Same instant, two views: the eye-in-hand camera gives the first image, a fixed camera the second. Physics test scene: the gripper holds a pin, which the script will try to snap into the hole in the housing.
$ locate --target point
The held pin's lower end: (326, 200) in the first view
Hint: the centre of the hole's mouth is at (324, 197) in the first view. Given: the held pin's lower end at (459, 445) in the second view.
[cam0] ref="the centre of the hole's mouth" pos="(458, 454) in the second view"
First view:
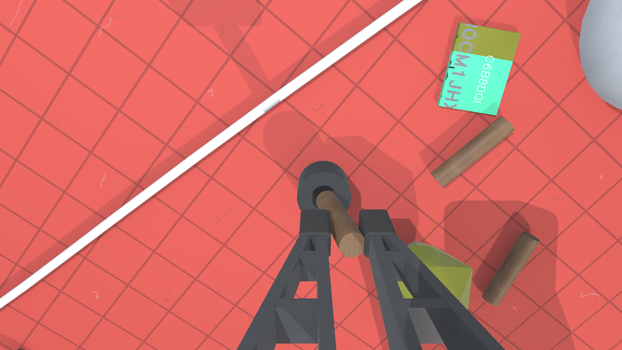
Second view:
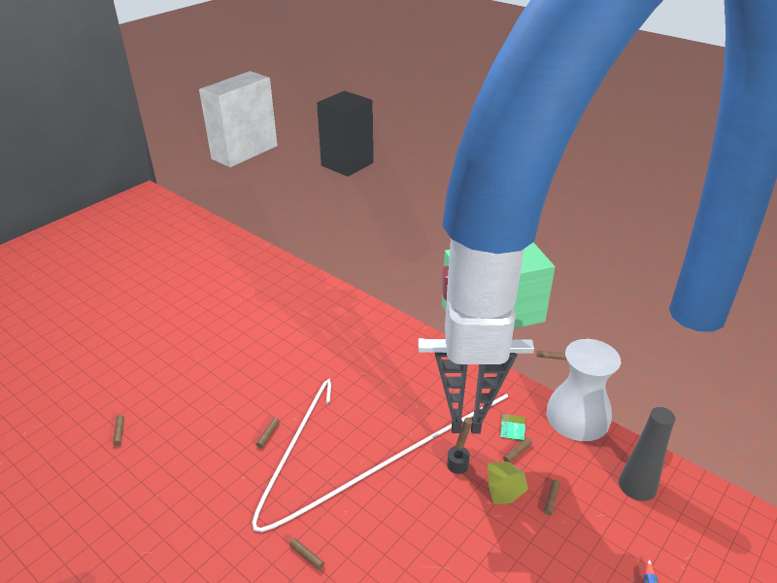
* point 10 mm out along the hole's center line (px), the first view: (324, 207)
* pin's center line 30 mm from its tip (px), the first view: (347, 236)
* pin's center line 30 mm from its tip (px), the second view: (467, 424)
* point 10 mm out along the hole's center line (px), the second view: (459, 447)
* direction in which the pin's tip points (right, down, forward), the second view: [-0.17, 0.78, 0.60]
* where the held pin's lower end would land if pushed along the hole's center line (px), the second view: (459, 452)
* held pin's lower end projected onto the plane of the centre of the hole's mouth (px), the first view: (325, 190)

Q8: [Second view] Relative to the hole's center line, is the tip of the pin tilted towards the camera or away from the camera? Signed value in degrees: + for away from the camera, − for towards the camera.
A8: -2

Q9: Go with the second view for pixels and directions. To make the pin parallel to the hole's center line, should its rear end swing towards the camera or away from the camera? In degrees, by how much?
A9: towards, 2°

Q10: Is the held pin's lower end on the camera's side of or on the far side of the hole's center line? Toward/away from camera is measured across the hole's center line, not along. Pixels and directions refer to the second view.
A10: far side

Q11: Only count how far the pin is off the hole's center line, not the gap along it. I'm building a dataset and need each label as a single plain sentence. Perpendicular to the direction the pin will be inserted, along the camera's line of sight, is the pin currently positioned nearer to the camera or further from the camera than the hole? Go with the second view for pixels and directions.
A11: It is positioned further from the camera.

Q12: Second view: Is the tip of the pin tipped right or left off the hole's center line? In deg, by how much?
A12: left, 10°

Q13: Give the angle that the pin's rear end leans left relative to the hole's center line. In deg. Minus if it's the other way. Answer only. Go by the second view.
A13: -10
